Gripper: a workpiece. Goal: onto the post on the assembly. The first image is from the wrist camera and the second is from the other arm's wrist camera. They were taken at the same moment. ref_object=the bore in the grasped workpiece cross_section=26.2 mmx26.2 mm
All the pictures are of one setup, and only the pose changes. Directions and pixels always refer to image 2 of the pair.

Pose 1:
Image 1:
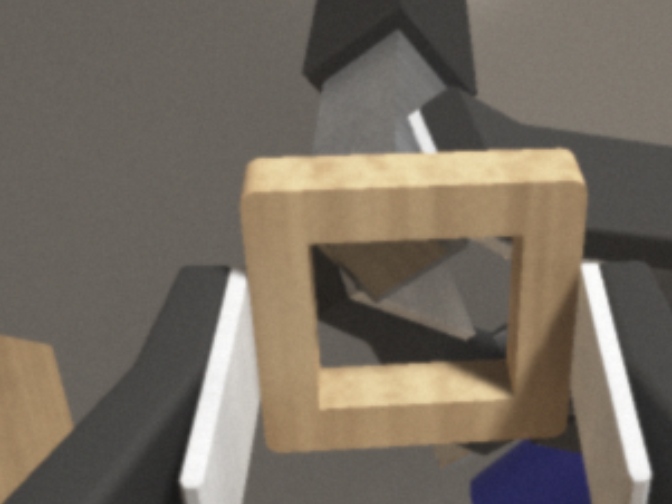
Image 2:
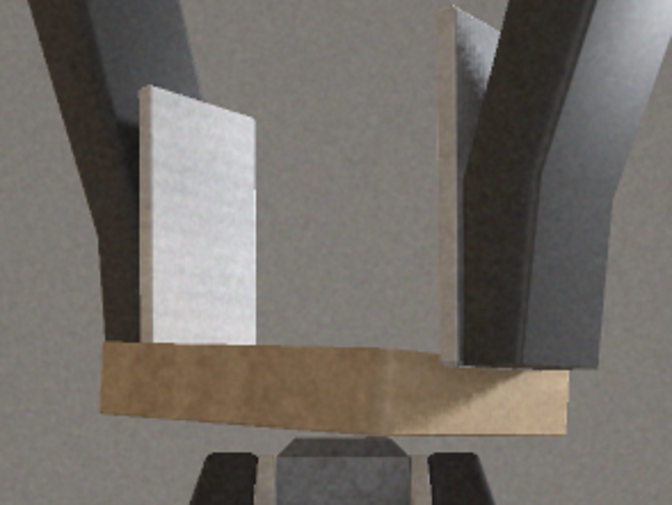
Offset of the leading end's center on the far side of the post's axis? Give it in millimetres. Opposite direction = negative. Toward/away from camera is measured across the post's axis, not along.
-7
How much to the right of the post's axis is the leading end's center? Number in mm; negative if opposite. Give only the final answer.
0
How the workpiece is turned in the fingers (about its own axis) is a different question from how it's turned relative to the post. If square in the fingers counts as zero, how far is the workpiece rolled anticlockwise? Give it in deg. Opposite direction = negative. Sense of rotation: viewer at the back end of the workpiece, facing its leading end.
0
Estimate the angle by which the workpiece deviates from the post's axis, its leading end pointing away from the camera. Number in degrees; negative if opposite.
1
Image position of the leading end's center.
(339, 425)
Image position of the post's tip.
(341, 438)
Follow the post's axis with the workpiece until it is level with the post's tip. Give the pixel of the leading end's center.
(339, 439)
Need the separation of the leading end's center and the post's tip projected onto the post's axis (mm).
2

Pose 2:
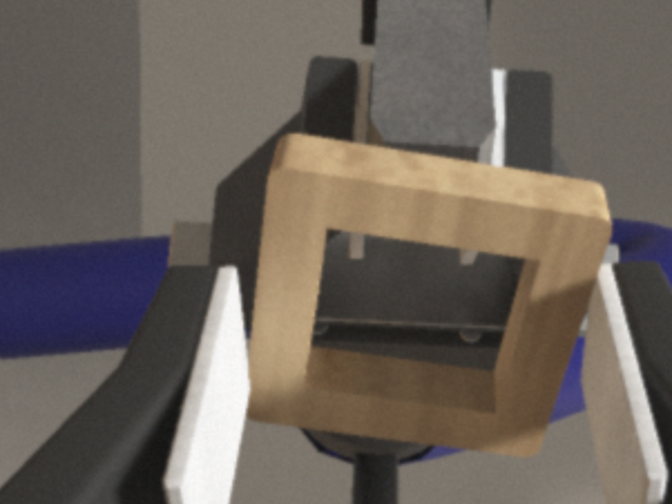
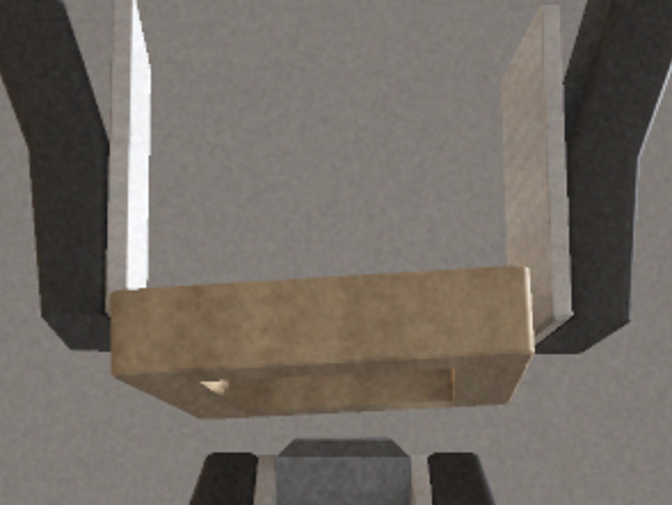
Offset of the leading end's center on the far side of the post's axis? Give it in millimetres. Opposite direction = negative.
-14
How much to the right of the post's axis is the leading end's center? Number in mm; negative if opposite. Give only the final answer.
0
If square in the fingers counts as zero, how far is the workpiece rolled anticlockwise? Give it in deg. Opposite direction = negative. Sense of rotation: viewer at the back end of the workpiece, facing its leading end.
-10
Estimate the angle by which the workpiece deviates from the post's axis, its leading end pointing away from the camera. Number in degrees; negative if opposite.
-7
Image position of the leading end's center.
(338, 392)
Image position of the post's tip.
(341, 438)
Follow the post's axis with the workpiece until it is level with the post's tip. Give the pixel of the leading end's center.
(338, 441)
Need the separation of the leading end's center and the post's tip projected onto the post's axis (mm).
6

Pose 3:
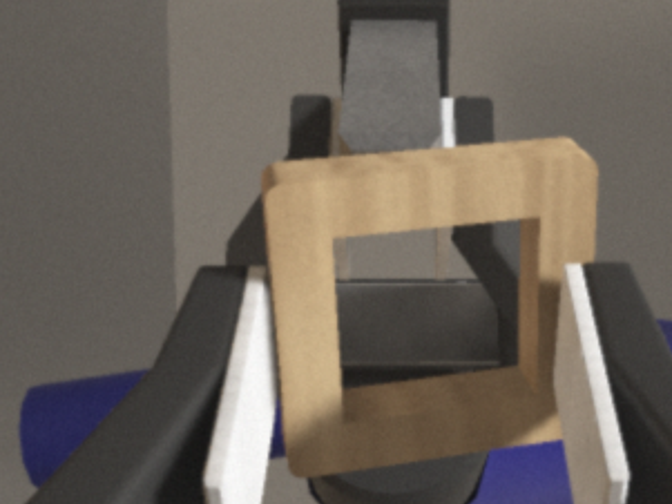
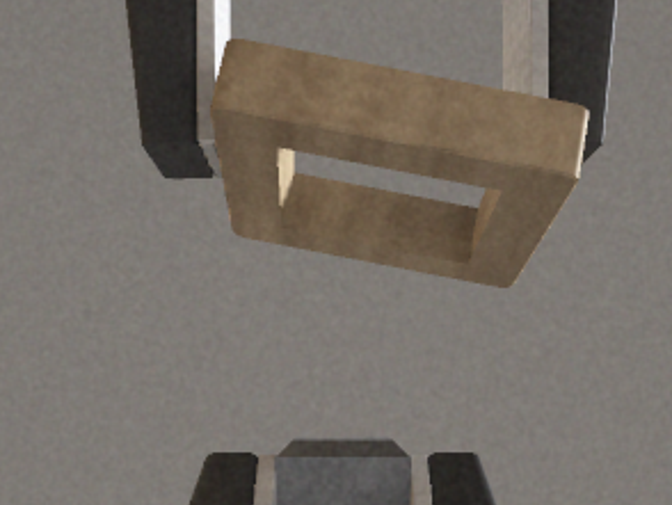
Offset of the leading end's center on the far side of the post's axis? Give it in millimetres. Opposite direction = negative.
0
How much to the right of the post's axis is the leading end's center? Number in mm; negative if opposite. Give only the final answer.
5
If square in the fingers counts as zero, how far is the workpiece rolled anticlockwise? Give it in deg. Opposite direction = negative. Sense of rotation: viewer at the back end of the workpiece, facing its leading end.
1
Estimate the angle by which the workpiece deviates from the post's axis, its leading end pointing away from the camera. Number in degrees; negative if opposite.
-11
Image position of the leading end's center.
(381, 211)
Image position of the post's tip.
(341, 438)
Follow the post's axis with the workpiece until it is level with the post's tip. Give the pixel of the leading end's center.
(383, 438)
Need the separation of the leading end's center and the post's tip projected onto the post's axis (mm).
29

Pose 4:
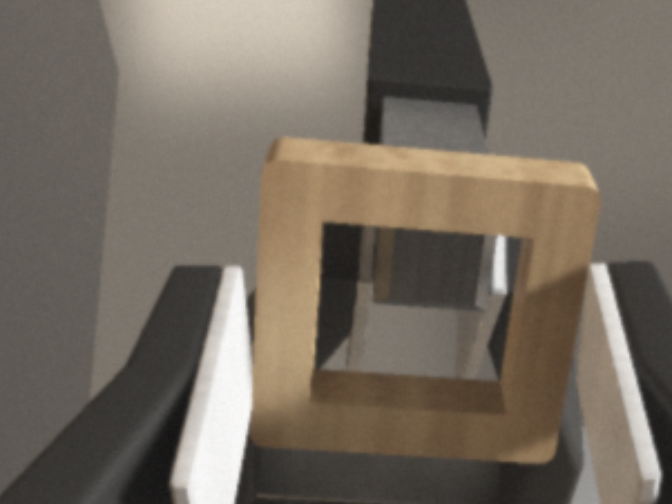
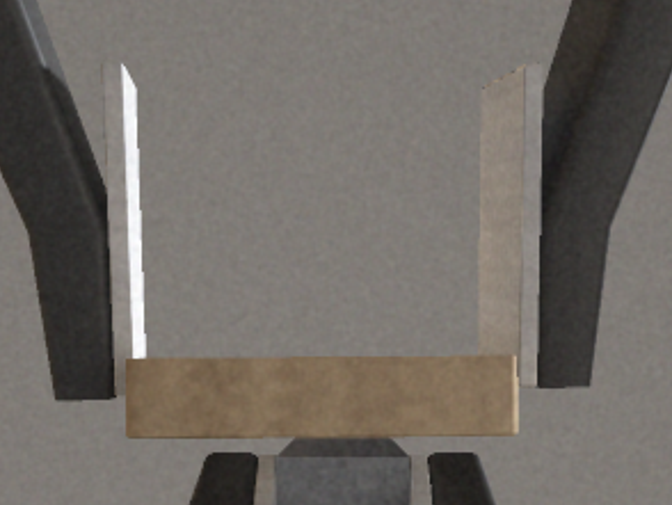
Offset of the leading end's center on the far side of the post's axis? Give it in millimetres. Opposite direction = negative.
-4
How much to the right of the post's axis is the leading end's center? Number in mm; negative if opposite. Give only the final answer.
-2
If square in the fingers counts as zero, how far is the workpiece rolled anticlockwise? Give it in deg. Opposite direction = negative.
-6
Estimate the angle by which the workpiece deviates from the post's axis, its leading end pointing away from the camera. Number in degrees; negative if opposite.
0
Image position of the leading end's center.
(323, 432)
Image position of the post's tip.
(341, 438)
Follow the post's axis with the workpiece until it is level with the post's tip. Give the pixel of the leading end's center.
(323, 439)
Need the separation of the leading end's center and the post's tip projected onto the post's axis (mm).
1

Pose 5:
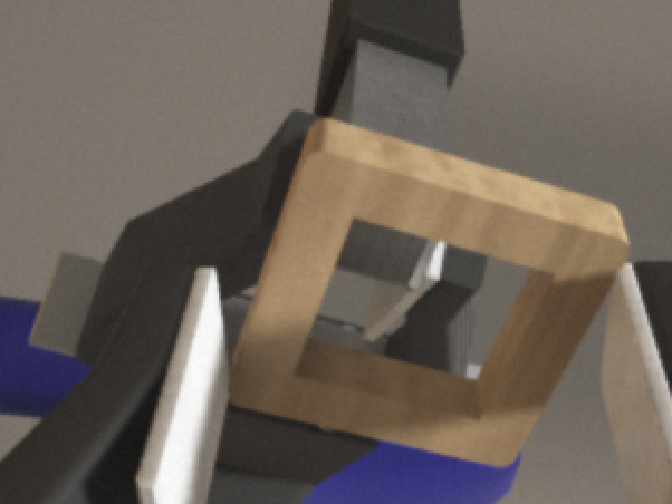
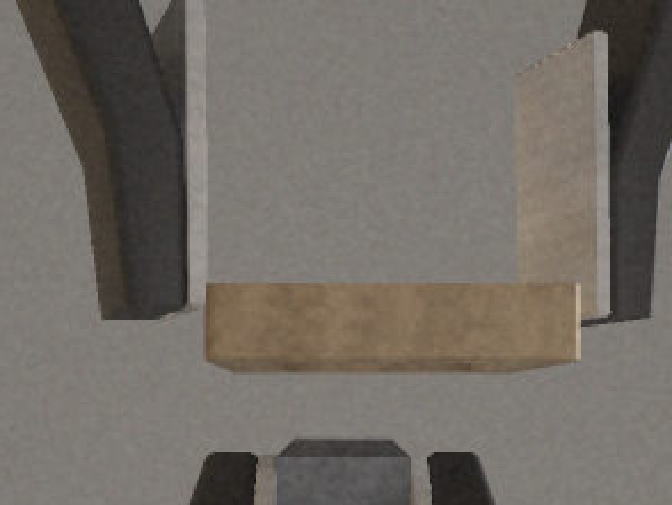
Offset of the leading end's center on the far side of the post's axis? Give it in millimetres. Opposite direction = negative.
1
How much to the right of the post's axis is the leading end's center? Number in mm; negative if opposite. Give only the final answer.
5
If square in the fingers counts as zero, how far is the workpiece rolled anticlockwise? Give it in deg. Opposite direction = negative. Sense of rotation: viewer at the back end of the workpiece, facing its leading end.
-20
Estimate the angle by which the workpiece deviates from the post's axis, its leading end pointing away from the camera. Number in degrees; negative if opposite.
0
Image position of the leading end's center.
(382, 368)
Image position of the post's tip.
(341, 438)
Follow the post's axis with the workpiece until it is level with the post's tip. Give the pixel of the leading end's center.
(383, 437)
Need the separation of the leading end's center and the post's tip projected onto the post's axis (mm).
9

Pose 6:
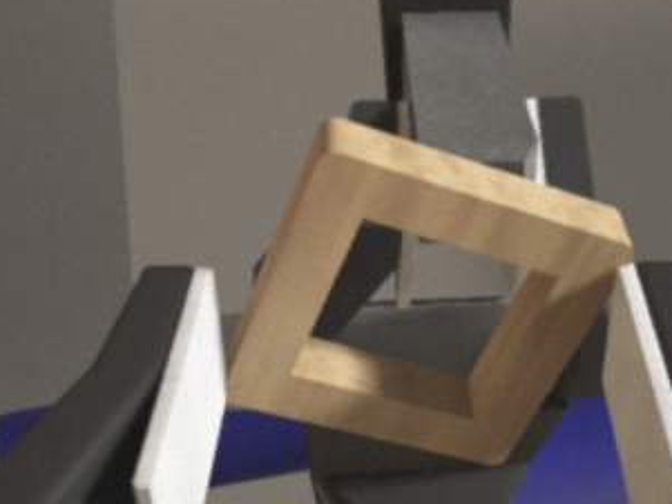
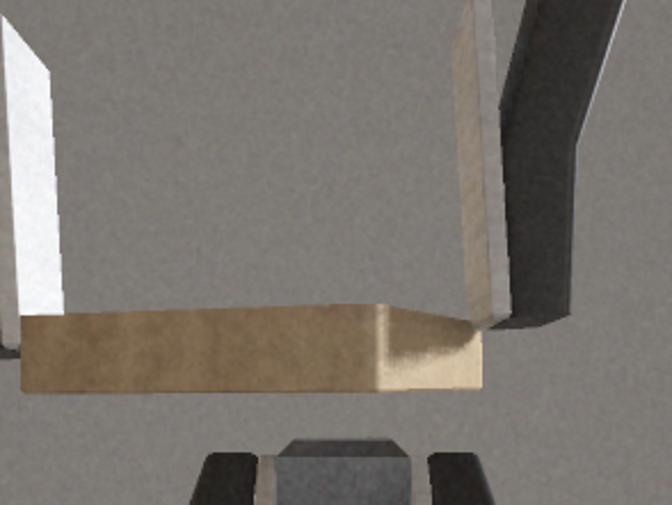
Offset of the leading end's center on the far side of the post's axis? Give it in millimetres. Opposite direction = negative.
-9
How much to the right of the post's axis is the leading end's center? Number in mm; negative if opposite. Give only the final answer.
-9
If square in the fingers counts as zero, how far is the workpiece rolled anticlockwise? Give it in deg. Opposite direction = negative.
-23
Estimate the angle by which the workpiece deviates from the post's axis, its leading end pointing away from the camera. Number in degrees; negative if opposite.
1
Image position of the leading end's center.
(270, 391)
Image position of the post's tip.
(341, 438)
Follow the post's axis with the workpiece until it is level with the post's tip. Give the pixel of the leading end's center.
(270, 441)
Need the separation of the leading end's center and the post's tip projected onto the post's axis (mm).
6
